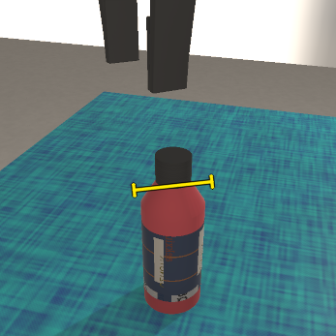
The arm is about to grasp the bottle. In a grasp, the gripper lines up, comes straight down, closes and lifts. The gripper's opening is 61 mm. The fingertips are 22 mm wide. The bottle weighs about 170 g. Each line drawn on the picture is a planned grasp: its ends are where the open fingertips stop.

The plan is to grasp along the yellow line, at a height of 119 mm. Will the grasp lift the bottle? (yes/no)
yes
